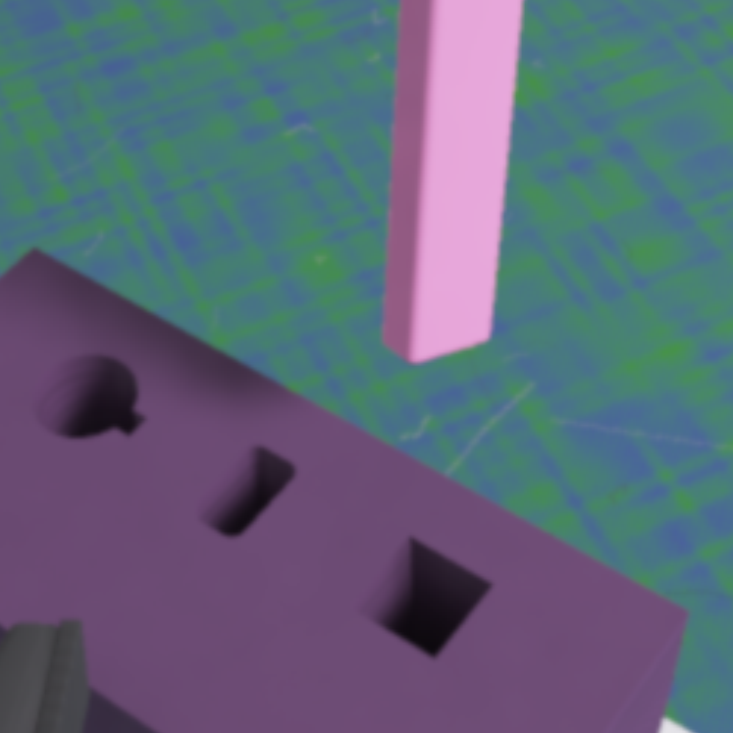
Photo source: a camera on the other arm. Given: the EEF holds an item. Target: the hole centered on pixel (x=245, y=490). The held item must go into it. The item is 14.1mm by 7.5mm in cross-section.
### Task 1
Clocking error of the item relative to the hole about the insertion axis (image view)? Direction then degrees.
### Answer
CW 19.2 deg
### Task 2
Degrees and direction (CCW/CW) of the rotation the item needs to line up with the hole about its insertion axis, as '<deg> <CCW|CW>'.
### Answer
19.2 CCW
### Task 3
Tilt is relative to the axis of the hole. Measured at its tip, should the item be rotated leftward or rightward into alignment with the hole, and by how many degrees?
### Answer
Rightward, 6.7°
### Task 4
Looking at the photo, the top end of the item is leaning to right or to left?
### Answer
right
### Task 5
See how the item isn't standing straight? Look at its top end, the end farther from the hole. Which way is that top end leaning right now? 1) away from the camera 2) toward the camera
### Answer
1
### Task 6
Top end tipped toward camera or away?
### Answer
away
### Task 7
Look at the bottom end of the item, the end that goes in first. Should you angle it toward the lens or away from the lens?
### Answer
away
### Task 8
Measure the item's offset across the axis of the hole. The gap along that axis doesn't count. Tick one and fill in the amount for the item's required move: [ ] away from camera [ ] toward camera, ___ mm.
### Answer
Toward camera, 7 mm
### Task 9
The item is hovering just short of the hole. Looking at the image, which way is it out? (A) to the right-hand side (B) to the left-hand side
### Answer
A
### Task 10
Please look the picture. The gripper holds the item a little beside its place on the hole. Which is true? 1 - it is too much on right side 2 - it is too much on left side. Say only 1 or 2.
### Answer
1
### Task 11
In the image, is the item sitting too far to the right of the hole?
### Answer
Yes
